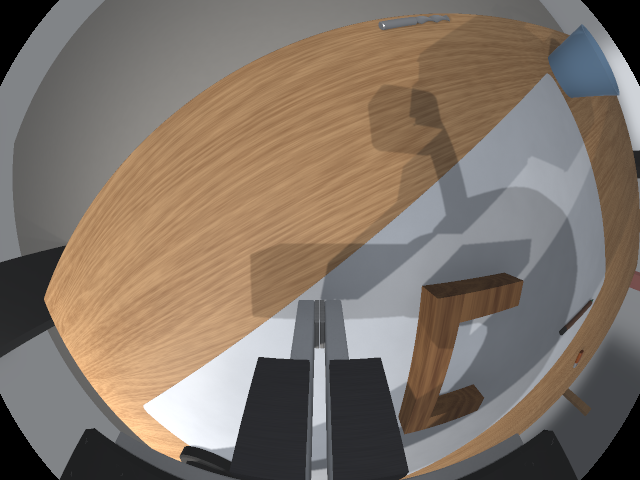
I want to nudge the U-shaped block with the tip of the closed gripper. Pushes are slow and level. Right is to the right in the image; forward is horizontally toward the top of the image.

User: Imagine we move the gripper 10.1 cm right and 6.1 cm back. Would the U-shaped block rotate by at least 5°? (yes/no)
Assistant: no

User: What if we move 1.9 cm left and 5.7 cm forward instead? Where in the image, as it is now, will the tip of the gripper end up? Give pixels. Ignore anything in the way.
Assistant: (282, 208)

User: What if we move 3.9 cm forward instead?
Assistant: (319, 244)
